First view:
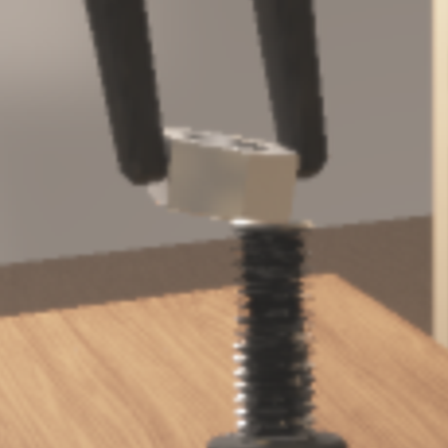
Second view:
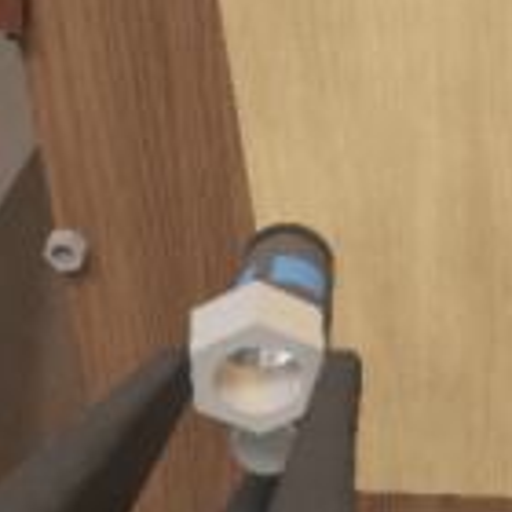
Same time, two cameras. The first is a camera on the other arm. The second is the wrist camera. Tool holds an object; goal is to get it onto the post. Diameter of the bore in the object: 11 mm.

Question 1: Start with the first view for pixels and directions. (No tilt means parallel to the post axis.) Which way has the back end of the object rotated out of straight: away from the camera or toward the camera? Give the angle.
Toward the camera, 10°
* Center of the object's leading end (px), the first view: (218, 208)
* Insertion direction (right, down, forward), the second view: [-0.05, -0.51, 0.86]
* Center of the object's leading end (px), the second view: (257, 336)
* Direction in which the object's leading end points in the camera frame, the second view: [-0.12, -0.68, 0.72]
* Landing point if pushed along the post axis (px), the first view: (219, 225)
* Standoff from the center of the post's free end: 2.1 mm
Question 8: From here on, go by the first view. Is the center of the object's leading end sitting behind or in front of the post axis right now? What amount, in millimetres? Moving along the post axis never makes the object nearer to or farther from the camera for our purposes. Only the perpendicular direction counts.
Behind, 16.9 mm
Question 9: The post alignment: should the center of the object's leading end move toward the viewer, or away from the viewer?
Toward
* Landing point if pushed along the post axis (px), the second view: (259, 329)
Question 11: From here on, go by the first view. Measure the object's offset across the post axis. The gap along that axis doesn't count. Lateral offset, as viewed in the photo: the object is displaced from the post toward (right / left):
Left
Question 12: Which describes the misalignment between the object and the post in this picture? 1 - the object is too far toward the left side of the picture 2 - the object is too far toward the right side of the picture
1
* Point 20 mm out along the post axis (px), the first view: (266, 42)
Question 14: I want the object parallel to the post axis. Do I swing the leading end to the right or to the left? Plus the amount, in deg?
Right, 8 degrees
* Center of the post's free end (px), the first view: (271, 222)
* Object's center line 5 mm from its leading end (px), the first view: (223, 169)
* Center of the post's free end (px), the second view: (265, 446)
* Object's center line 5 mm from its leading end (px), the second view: (258, 362)
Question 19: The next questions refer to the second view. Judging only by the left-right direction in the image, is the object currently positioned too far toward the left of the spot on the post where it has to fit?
Yes
